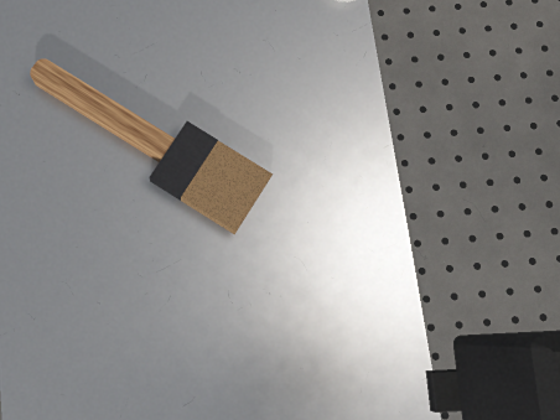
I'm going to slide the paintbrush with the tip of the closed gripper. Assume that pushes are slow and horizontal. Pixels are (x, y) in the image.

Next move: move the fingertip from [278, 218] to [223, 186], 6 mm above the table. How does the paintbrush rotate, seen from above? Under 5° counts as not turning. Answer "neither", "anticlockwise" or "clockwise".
neither
